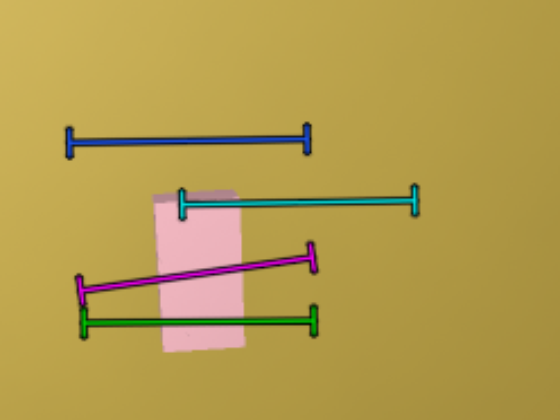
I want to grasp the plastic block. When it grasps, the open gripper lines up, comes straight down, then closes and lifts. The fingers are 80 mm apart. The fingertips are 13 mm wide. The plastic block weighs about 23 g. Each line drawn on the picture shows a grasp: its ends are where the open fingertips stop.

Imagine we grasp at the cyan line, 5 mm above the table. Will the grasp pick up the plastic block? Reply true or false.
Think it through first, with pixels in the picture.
Open fingertips: (182, 204) and (414, 200)
Way in: a finger hits the plastic block at (159, 202).
Answer: false
